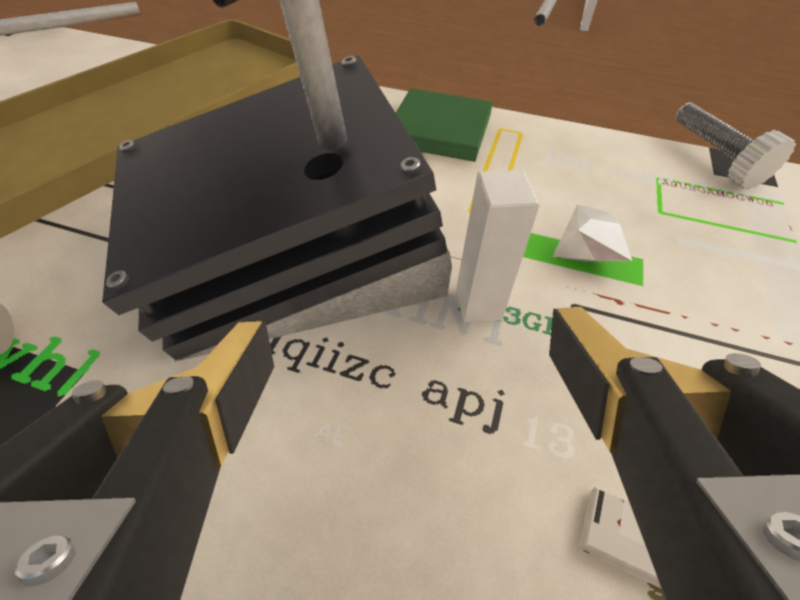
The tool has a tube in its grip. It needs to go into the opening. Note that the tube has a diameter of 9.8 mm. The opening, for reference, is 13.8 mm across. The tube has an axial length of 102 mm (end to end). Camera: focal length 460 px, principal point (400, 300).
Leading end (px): (332, 140)
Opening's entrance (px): (323, 166)
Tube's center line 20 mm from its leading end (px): (320, 87)
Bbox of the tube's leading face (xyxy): [318, 130, 346, 150]
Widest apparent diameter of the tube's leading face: 29 px
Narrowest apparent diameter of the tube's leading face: 20 px
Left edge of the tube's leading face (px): (318, 144)
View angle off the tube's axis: 50°
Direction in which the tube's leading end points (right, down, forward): [0.06, 0.49, 0.87]
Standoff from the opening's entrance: 3.3 mm
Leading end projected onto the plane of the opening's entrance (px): (335, 148)
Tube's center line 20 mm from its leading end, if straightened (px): (311, 84)
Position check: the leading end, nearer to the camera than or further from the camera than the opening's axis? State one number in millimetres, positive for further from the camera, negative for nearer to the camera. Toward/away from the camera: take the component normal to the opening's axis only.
+7.0
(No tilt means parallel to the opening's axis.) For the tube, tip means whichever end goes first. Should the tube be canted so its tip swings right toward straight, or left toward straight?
Right
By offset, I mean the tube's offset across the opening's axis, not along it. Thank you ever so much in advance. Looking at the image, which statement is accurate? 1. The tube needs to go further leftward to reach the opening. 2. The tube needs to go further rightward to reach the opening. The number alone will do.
1
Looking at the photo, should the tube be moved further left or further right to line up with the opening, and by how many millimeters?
Further left, 6.1 mm
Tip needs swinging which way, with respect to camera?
Toward the camera.
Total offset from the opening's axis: 9.3 mm
